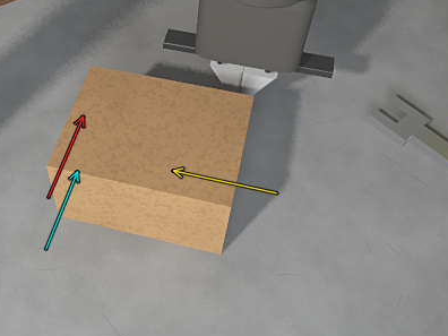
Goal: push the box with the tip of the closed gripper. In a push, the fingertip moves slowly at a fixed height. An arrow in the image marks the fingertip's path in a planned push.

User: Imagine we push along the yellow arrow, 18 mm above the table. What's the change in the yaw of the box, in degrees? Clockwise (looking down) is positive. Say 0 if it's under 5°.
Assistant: 0
